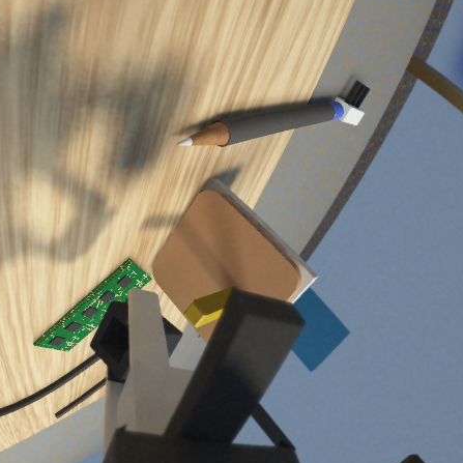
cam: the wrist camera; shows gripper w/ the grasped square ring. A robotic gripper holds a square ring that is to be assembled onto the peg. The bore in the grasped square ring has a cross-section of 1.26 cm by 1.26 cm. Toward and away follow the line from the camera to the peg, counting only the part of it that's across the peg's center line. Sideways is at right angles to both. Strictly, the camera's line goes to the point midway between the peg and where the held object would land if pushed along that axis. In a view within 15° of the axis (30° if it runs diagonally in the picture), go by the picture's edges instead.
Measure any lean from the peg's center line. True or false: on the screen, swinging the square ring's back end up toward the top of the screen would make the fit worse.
True
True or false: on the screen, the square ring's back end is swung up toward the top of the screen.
True
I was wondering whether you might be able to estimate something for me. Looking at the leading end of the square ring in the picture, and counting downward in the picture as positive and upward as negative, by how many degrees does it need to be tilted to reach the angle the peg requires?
-15°
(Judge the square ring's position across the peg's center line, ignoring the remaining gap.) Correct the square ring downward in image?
No
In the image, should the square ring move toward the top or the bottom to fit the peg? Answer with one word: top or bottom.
top
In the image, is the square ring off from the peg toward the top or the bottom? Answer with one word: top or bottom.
bottom
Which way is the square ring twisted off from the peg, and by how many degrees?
Counterclockwise, 17°
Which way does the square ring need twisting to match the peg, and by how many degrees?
Clockwise, 17°
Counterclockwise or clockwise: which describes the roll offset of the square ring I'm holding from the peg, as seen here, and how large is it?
Counterclockwise, 17°.
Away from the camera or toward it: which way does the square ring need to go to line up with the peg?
toward
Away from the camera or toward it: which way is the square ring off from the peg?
away
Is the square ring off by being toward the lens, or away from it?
Away from the lens, 4 mm.
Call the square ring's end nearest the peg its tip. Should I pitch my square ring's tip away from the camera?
No.
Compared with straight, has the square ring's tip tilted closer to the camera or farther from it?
Farther from the camera.
